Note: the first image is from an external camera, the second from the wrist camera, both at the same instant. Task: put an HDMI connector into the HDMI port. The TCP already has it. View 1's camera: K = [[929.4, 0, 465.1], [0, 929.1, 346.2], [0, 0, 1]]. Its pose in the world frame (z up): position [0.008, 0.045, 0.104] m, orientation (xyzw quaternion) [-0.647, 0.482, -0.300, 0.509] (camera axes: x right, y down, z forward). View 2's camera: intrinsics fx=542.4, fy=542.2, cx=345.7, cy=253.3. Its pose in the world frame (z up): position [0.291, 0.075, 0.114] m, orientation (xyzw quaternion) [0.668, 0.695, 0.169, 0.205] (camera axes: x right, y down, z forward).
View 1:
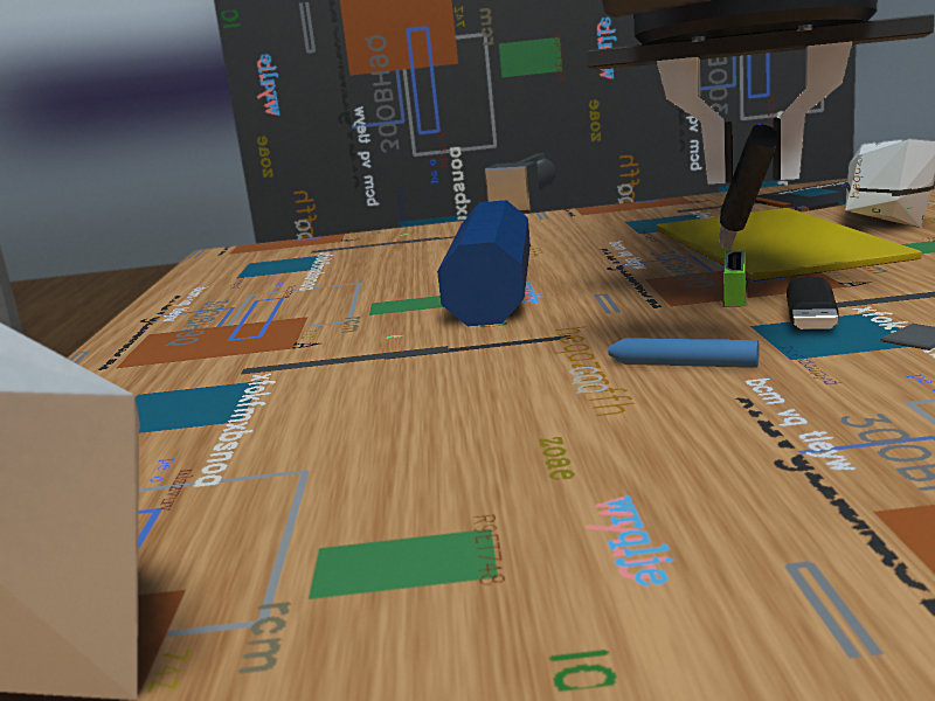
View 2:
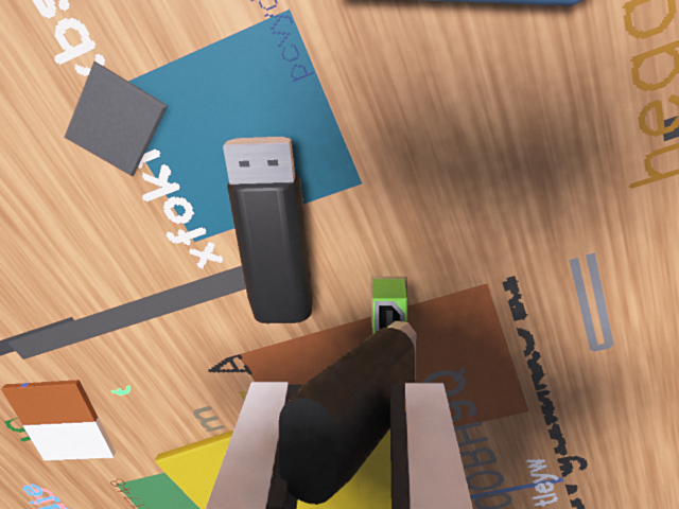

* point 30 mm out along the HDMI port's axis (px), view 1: [732, 189]
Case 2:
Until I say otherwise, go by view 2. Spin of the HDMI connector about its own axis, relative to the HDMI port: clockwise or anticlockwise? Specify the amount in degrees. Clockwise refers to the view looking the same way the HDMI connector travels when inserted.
0 deg
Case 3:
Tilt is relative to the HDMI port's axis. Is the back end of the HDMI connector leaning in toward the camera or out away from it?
toward
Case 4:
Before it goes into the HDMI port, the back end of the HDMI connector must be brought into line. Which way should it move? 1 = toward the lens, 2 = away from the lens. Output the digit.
2
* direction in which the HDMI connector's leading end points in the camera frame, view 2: [0.39, -0.11, 0.91]
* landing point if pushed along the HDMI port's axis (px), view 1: [725, 261]
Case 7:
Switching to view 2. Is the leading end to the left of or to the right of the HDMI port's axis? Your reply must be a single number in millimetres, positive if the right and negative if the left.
3.2
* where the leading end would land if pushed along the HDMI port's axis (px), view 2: [404, 335]
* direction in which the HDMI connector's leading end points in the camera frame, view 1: [-0.11, 0.70, 0.70]
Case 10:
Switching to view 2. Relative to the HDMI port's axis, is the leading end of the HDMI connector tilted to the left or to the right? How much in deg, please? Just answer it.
right, 18 deg
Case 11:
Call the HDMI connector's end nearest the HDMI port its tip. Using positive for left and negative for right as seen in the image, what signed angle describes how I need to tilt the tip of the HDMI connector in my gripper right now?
18°
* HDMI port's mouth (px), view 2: [389, 335]
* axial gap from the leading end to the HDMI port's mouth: 10.1 mm
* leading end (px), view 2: [405, 354]
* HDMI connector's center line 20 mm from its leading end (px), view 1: [741, 195]
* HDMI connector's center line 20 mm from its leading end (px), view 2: [372, 387]
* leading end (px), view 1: [725, 237]
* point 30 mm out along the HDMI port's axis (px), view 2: [391, 404]
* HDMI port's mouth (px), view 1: [734, 260]
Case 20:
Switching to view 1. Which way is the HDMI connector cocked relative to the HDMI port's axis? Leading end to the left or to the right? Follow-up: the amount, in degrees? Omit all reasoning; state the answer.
left, 18 deg
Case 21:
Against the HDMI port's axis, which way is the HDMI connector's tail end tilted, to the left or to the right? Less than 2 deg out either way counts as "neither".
right
